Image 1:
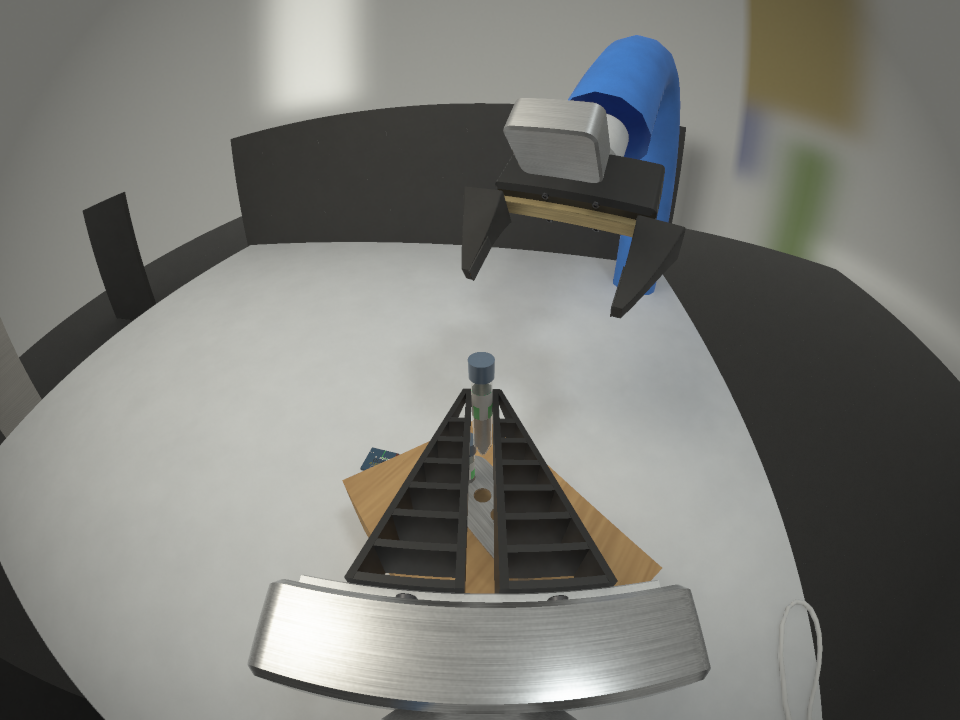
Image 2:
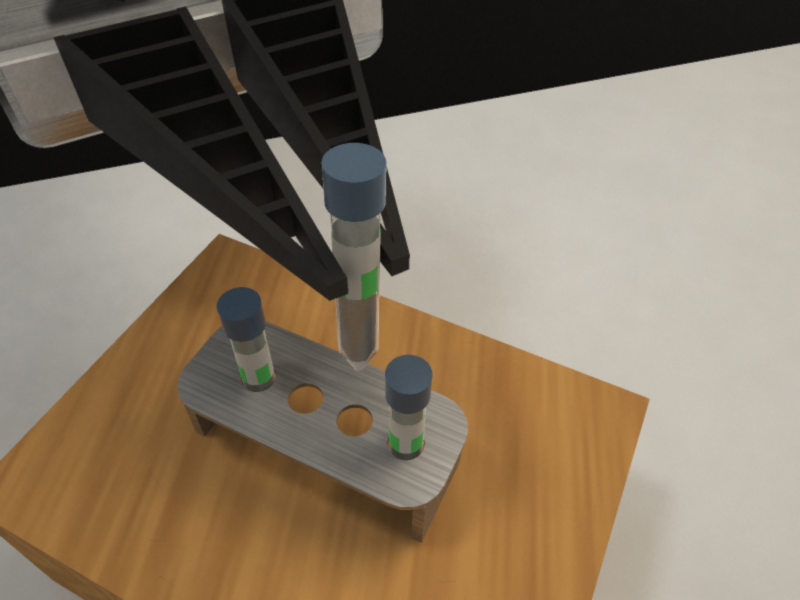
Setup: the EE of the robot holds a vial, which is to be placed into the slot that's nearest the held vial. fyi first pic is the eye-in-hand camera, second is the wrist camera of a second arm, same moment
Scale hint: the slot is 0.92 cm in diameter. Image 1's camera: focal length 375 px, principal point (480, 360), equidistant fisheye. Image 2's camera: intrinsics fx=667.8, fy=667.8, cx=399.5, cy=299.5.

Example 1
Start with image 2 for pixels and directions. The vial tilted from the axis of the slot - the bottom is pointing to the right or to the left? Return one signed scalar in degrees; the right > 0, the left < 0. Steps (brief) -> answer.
Bottom at (358, 367)
50 mm back along its center line: (354, 182)
If it were straight, that would be at (347, 187)
The difference has a component of 7.3 px to the right
At about 6.29 px/mm, that's 7.3 / 6.29 = 1.2 mm
Its tail end leans asin(1.2 / 50) = 1° that way, so its bottom points to the left
Answer: -1
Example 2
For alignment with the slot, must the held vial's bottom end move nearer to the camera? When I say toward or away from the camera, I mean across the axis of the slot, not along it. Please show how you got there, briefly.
Image 2: bottom at (358, 367), slot at (354, 420)
Image 1: bottom at (482, 453), slot at (482, 495)
Let g be the gap along the axis, d the offset away from image 2's camera, and s the offset to the right in image 2
s ≈ 1.8 mm
In image 2 it looks 11.2 mm out along the axis: 0.5 g + 0.86 d - 0.01 s = 11.2
In image 1 it looks 19.3 mm out along the axis: 0.56 g - 0.77 d + 0.3 s = 19.3
Solving: g = 28.6 mm, d = -3.6 mm
Answer: no
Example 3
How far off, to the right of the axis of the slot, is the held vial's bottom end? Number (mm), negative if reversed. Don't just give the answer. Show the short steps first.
Bottom at (358, 367), slot at (354, 420)
Gap along the axis ≈ 28.4 mm
Pushed straight in, it lands at (362, 432)
Its miss has a component of 7.4 px to the right
Scale that way ≈ 4.01 px/mm
Offset = 7.4 / 4.01 = 1.8 mm
Answer: 1.8
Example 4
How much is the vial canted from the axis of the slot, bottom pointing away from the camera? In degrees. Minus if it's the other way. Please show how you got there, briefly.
If it were straight, the vial would be seen about 35° from end-on
It's seen about 36° from end-on
Its tail end leans 36 - 35 = 1° further from the camera, so its bottom points nearer to the camera
Answer: -1
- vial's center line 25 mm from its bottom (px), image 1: (482, 415)
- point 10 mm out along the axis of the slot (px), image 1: (482, 484)
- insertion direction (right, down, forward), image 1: [-0.01, 0.82, 0.58]
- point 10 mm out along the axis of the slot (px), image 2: (352, 398)
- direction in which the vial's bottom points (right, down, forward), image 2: [-0.03, 0.67, 0.75]
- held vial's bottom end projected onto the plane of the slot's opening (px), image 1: (481, 488)
